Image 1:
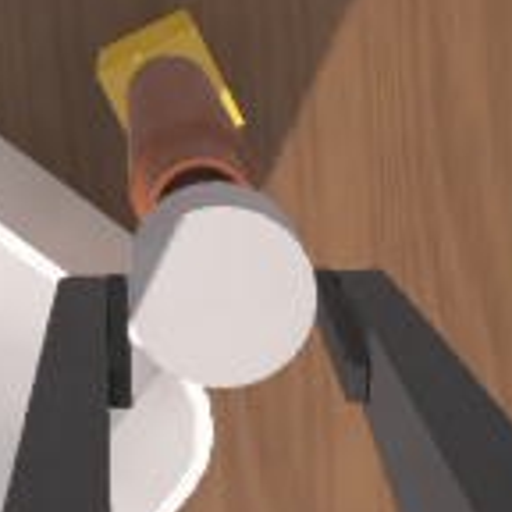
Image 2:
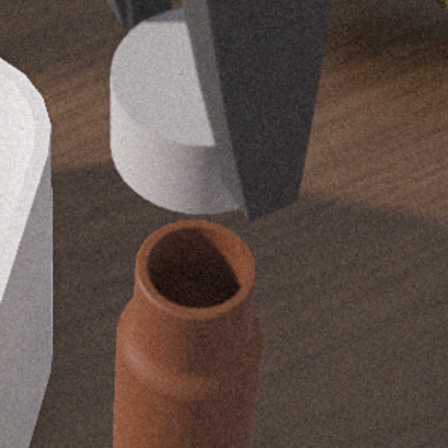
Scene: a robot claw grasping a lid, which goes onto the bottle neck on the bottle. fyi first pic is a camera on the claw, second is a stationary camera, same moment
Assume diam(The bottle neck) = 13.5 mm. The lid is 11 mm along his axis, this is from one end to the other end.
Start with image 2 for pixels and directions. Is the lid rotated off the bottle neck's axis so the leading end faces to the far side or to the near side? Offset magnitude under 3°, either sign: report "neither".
neither
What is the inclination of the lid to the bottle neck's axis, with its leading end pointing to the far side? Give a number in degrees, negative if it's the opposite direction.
-1
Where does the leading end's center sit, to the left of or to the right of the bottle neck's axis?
Left
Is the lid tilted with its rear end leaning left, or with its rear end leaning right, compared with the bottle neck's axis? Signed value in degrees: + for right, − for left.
-1
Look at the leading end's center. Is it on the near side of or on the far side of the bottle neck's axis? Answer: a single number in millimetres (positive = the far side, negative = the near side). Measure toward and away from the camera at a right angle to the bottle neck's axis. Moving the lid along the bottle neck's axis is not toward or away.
-0.4
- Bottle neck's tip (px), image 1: [201, 210]
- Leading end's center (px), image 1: [215, 266]
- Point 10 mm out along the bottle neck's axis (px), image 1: [207, 230]
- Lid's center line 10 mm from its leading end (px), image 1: [220, 295]
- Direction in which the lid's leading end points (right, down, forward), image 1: [0.04, -0.19, 0.98]
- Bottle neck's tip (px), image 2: [196, 267]
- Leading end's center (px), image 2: [199, 145]
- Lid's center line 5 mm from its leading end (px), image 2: [201, 113]
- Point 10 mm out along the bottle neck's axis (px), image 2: [200, 213]
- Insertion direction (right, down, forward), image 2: [0.05, 0.64, 0.77]
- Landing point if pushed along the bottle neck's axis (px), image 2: [190, 269]
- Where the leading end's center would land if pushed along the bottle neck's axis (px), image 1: [201, 216]
